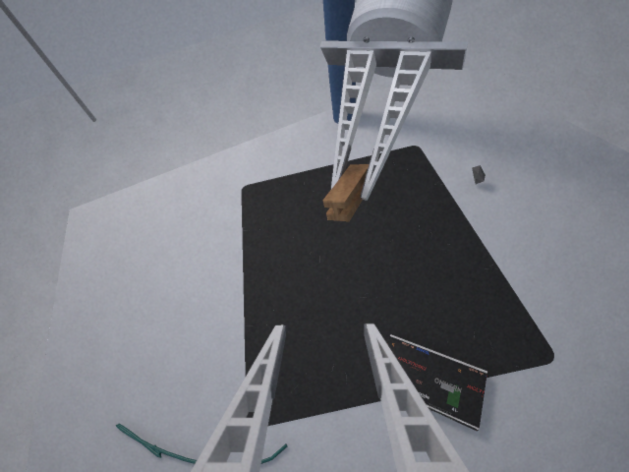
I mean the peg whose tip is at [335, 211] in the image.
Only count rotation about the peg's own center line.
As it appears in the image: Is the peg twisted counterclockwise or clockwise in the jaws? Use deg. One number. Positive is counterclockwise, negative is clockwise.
11
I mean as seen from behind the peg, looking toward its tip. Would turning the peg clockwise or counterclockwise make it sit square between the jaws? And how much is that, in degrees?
11 degrees counterclockwise
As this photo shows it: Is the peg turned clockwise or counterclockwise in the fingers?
Counterclockwise
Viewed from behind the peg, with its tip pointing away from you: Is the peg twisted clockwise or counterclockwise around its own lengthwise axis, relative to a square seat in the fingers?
Clockwise
